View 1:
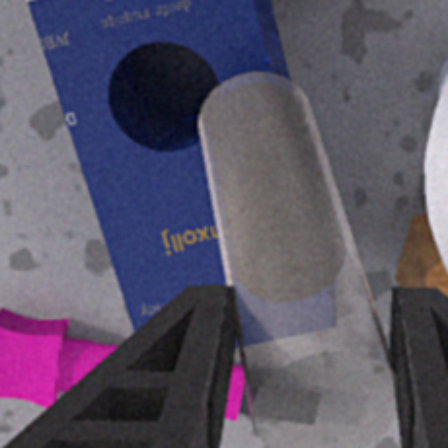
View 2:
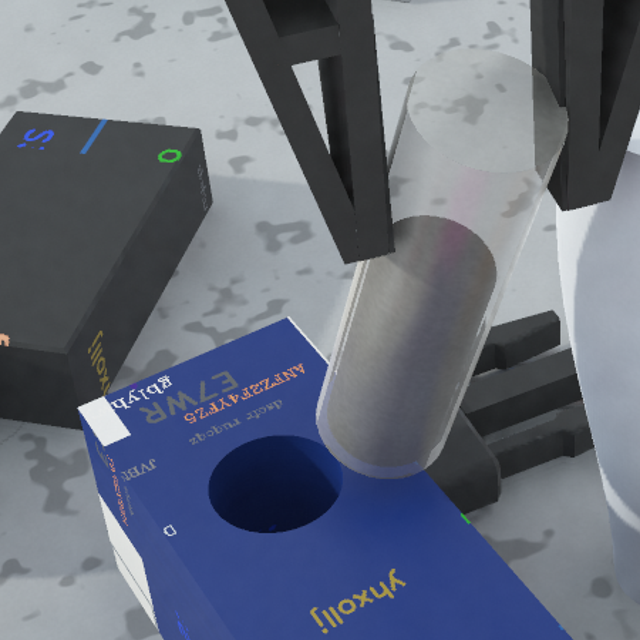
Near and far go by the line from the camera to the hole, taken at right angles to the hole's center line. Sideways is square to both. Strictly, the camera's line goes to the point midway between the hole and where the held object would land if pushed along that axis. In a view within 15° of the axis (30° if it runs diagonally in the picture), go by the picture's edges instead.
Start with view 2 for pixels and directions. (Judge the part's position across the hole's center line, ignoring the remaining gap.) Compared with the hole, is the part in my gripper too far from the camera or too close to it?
It's too far from the camera.

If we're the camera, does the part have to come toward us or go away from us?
toward us

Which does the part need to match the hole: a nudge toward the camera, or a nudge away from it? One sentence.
It needs a nudge toward the camera.

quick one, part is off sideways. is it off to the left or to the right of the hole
to the right

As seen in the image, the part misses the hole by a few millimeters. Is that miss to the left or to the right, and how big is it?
To the right, 14.2 mm

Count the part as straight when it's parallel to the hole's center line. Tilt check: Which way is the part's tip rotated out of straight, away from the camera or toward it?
The tip is rotated 15° away from the camera.

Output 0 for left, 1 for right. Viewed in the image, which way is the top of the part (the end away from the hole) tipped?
1

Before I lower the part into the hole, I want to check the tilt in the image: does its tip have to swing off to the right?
Yes

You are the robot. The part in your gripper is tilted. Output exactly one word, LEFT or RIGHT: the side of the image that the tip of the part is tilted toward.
LEFT
